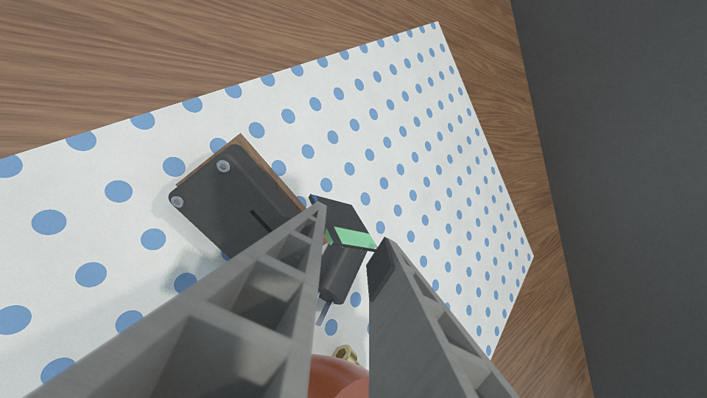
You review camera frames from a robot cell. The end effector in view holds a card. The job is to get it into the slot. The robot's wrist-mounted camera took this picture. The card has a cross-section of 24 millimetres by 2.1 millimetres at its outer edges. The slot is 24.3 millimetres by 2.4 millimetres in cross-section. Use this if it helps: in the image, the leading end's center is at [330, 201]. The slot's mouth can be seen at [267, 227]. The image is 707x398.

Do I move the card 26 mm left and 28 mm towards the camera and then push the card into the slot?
No. That move goes the wrong way. Tilt the card's rear end 24° left and 6° towards the camera, pivoting on its leading end. Twist it 25° clockwise, as seen from its rear end. Move the card 26 mm left and 28 mm away from the camera. Then guide it straight in.
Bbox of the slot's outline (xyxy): [249, 209, 284, 245]
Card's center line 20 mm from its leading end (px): [345, 228]
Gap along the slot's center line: 5 mm
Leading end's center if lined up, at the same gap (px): [264, 233]
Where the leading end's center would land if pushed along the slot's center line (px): [331, 196]
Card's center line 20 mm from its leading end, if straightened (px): [328, 221]
